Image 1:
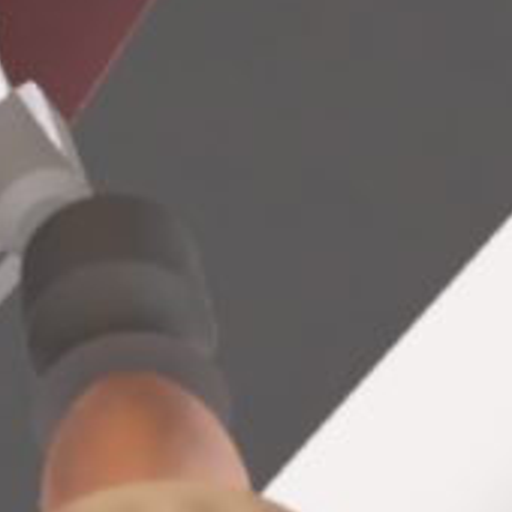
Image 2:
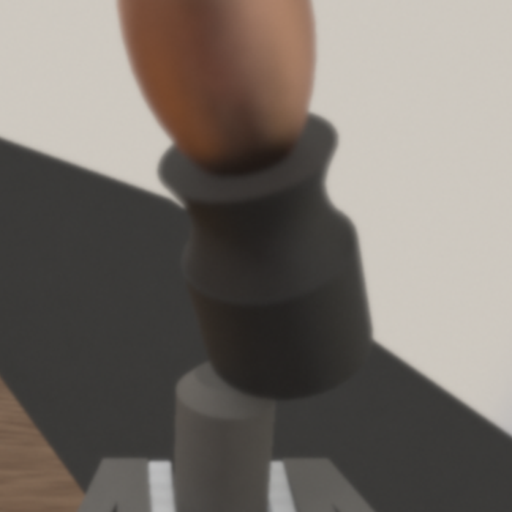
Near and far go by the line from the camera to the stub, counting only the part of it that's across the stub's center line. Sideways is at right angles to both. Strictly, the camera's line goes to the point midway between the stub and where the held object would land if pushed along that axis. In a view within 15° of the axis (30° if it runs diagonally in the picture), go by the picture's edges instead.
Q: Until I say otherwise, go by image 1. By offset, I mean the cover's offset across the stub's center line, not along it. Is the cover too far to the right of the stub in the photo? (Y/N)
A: Y

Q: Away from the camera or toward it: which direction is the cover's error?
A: Away from the camera.

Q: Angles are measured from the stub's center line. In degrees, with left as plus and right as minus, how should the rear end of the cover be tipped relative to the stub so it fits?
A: -14°

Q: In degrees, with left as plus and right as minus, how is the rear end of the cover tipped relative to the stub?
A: +14°

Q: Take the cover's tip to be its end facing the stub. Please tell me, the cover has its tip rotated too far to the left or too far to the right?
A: Too far to the right.

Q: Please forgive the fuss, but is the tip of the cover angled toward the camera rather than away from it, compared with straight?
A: No

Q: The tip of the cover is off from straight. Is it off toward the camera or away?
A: away
